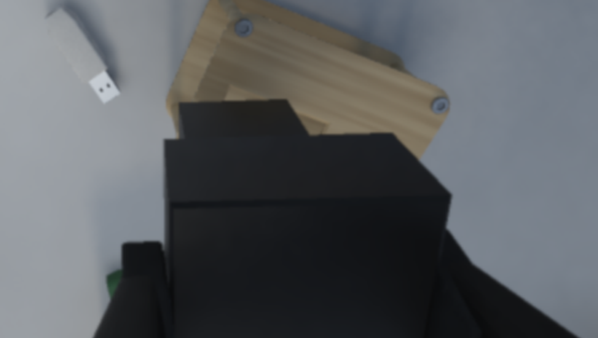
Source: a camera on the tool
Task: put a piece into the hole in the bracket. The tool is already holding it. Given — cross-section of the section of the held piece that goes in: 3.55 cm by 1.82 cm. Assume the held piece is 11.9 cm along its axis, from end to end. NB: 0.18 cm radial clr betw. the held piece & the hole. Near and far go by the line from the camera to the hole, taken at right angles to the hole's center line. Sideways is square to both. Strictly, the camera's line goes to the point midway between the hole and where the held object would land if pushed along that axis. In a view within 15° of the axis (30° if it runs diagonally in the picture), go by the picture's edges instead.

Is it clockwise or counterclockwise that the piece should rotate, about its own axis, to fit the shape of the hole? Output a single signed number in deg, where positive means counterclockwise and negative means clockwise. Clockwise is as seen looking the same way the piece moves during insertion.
-23.5
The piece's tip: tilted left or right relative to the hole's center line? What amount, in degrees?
Right, 1.1 deg
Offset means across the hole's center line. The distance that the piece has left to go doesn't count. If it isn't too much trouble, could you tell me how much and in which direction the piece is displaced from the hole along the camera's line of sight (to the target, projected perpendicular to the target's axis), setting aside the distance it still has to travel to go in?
17.2 mm toward the camera
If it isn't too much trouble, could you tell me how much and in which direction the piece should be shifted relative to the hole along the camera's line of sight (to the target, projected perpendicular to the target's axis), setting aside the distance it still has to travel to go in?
17.2 mm away from the camera
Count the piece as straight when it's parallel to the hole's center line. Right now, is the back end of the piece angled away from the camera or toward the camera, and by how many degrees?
Toward the camera, 3.8 degrees
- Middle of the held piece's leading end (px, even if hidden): (231, 125)
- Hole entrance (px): (265, 133)
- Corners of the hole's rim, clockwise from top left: (230, 88), (327, 124), (298, 175), (205, 141)
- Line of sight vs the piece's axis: 19.2 deg
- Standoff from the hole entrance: 19.8 mm
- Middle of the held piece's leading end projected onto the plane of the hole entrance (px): (222, 106)
